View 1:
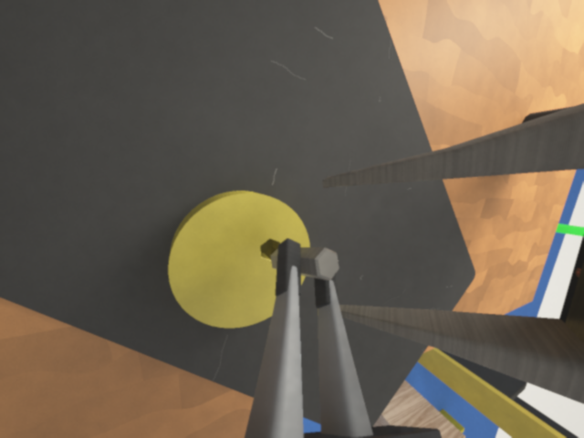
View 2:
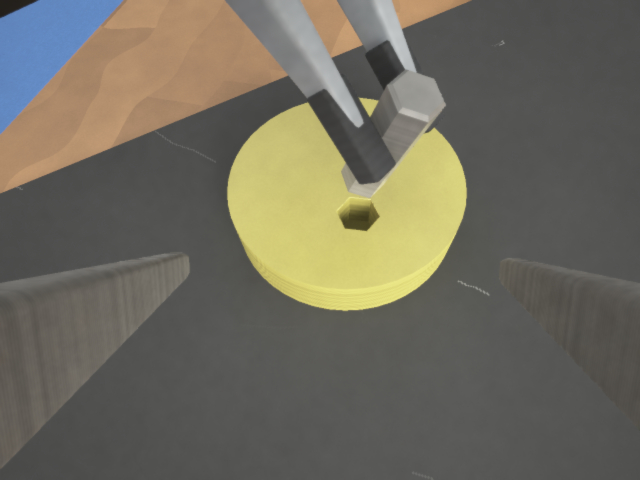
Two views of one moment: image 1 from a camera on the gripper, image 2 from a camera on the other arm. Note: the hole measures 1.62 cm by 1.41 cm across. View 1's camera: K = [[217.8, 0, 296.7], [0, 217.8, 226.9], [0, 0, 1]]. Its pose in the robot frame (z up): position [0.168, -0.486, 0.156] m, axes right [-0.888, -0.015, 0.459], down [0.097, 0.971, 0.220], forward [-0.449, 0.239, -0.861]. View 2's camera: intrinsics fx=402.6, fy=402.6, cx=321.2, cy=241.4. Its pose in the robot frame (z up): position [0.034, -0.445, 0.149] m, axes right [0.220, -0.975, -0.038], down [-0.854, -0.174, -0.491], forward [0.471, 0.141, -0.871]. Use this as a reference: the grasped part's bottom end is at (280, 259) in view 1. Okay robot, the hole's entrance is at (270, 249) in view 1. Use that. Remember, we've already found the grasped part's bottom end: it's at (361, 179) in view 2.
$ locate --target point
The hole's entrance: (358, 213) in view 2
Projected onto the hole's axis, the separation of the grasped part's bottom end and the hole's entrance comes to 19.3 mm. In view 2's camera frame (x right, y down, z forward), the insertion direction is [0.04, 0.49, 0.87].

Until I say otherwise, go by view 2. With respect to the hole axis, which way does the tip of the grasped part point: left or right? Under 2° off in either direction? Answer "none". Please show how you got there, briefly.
Tip at (361, 179)
30 mm back along its center line: (395, 128)
If it were straight, that would be at (366, 110)
The difference has a component of 29.5 px right
At about 3.73 px/mm, that's 29.5 / 3.73 = 7.9 mm
Its tail end leans asin(7.9 / 30) = 15° that way, so its tip points left
=> Left
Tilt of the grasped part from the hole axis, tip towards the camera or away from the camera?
Away
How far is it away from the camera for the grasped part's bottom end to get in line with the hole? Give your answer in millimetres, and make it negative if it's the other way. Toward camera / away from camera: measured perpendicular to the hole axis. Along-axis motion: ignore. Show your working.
View 2: tip at (361, 179), hole at (358, 213)
View 1: tip at (280, 259), hole at (270, 249)
Let g be the gap along the axis, d the offset away from view 2's camera, and s the offset to the right in view 2
s ≈ 0.3 mm
In view 2 it looks 11.5 mm out along the axis: 0.55 g + 0.83 d = 11.5
In view 1 it looks 8.3 mm out along the axis: 0.47 g - 0.54 d - 0.7 s = 8.3
Solving: g = 19.3 mm, d = 1.1 mm
=> -1.1
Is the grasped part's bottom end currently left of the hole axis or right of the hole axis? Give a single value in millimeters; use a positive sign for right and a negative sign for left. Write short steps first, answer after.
Tip at (361, 179), hole at (358, 213)
Gap along the axis ≈ 19.3 mm
Pushed straight in, it lands at (359, 211)
Its miss has a component of 0.8 px right
Scale that way ≈ 2.66 px/mm
Offset = 0.8 / 2.66 = 0.3 mm
=> 0.3
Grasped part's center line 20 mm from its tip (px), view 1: (298, 261)
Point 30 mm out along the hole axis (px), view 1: (289, 265)
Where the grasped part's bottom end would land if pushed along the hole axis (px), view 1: (269, 249)
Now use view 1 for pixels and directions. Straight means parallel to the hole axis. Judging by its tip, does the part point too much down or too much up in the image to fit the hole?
down
